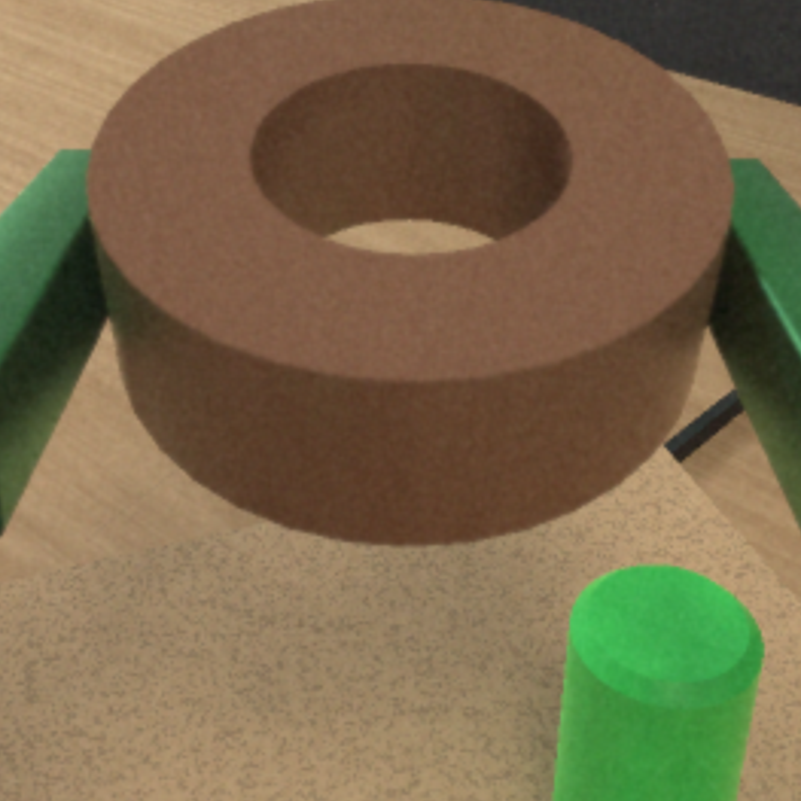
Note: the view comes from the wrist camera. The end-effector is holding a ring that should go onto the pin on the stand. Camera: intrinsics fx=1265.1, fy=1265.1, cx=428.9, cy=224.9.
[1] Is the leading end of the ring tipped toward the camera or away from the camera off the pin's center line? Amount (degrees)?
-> away, 12°
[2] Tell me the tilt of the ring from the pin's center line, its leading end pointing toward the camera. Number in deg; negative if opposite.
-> -12
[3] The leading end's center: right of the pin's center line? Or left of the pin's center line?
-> left
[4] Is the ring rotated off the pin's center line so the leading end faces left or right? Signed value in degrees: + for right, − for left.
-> -2
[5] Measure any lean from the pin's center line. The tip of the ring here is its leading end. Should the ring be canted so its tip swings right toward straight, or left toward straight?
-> Right
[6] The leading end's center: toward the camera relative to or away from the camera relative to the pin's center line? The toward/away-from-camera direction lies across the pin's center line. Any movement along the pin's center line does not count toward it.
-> toward
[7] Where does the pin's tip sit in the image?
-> [667, 619]
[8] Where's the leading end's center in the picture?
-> [408, 311]
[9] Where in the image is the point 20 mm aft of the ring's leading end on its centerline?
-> [411, 156]
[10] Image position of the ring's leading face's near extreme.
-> [356, 545]
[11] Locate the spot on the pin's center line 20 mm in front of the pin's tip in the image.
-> [686, 488]
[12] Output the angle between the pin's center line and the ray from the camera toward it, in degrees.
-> 46°
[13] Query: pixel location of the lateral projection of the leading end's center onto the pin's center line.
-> [711, 315]
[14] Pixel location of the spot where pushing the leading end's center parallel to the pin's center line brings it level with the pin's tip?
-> [404, 617]
